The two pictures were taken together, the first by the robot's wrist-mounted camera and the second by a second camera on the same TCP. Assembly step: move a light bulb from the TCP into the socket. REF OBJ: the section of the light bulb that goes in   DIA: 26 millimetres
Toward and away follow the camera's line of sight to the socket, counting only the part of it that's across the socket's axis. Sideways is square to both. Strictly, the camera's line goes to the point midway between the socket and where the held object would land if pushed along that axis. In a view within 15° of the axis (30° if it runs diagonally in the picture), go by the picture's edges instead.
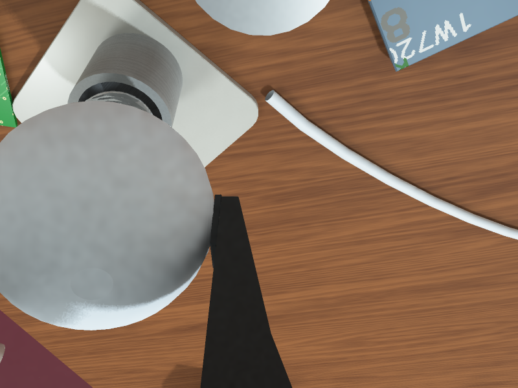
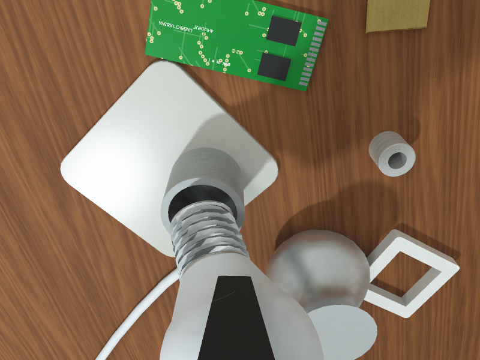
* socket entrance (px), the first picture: (120, 119)
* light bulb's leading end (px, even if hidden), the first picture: (116, 128)
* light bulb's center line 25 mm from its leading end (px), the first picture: (112, 159)
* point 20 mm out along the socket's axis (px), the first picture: (105, 157)
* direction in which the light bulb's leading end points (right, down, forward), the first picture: [-0.23, -0.46, 0.86]
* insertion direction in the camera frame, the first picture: [0.00, -0.69, 0.72]
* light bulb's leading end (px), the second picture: (201, 222)
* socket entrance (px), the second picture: (202, 214)
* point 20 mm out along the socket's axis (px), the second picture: (199, 245)
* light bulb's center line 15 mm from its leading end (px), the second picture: (210, 252)
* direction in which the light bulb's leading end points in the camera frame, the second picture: [-0.28, -0.65, 0.70]
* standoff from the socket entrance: 5 mm
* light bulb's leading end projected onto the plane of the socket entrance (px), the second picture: (202, 214)
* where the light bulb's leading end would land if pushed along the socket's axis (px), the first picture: (120, 119)
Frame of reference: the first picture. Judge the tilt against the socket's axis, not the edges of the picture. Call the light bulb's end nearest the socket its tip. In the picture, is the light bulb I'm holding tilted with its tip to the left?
Yes
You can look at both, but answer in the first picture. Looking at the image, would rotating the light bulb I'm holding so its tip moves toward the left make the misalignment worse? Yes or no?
Yes
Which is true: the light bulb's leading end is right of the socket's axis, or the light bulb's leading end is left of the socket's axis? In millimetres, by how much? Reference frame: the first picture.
0 mm
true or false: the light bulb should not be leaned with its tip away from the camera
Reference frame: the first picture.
true
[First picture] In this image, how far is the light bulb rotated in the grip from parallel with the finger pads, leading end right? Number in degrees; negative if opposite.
-13
